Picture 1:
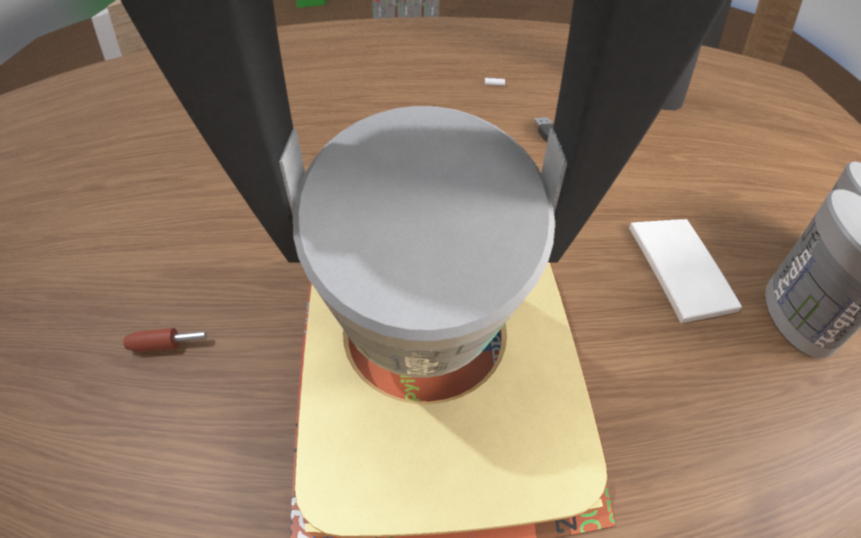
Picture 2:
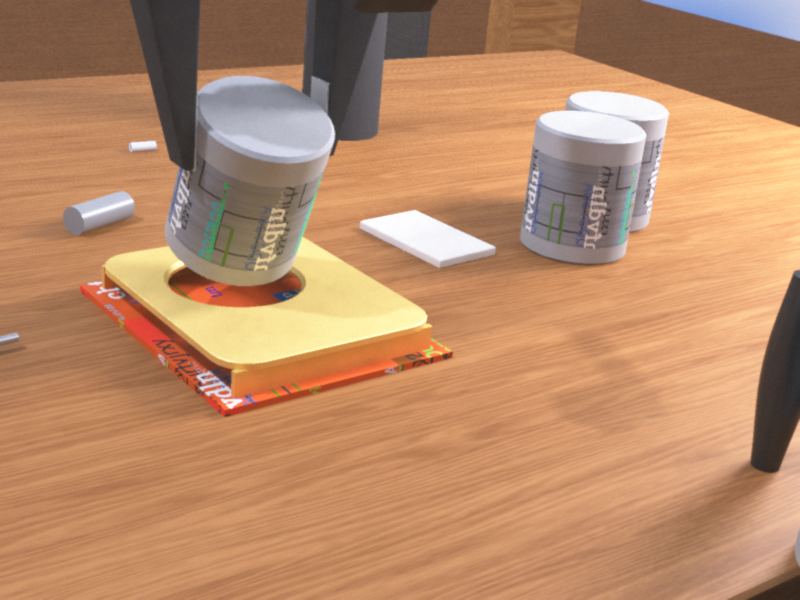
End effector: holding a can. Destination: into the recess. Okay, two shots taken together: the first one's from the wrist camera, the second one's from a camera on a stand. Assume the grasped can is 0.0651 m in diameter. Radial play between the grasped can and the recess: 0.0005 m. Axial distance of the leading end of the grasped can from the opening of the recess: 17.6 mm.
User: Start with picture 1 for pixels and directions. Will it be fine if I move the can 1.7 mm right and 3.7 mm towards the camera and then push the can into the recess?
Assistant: No. Tilt the can's rear end 21° away from the camera, pivoting on its leading end. Then make that move, and push it straight in.
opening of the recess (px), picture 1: x=424, y=328
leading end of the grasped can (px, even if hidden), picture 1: x=420, y=296
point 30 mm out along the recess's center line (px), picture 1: x=425, y=284
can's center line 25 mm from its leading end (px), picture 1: x=421, y=276
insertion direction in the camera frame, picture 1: [0.00, 0.65, 0.76]
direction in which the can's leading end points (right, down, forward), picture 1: [-0.02, 0.33, 0.94]
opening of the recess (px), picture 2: x=235, y=278
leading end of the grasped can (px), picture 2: x=230, y=243
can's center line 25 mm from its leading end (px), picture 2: x=241, y=204
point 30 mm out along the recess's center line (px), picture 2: x=237, y=221
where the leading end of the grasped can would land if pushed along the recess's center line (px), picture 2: x=229, y=276
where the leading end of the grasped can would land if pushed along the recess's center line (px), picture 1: x=421, y=321
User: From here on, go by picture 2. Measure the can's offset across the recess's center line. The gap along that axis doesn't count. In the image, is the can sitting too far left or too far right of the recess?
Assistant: Left
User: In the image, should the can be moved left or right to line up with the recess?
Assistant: Right
